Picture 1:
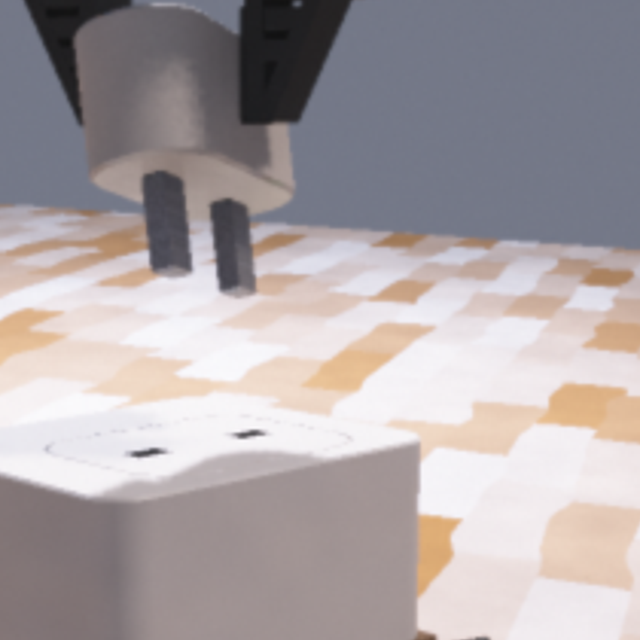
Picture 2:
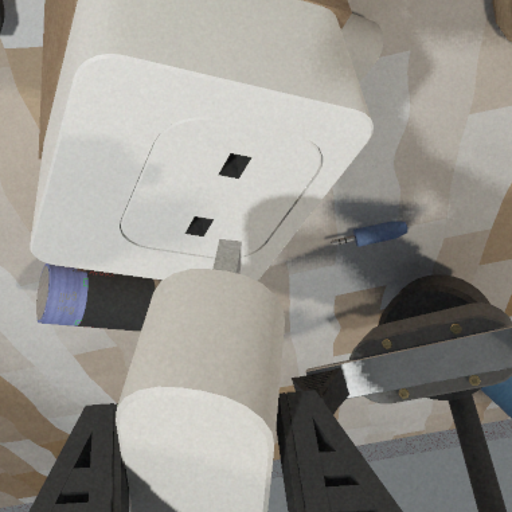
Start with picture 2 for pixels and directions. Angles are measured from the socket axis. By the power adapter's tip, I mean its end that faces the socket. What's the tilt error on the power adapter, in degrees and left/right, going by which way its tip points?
12° right

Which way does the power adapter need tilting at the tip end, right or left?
Left

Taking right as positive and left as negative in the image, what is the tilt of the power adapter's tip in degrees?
12°

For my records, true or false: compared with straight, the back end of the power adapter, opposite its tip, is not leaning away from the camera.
True

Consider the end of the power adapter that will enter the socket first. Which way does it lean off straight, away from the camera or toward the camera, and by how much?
Away from the camera, 15°

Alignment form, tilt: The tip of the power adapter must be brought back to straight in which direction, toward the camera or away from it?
The tip must be brought back 15° toward the camera.

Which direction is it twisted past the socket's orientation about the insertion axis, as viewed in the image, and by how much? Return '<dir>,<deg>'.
counterclockwise,21

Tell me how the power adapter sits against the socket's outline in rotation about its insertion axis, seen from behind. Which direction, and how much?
Counterclockwise, 21 degrees

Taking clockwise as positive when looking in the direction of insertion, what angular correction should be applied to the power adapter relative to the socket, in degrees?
21°

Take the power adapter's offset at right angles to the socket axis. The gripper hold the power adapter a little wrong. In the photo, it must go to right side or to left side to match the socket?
Left side

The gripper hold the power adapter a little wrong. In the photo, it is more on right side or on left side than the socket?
Right side

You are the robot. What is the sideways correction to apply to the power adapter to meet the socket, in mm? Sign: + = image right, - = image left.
-0.8 mm

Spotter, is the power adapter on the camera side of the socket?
Yes

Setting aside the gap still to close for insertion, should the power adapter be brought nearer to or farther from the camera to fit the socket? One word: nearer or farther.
farther
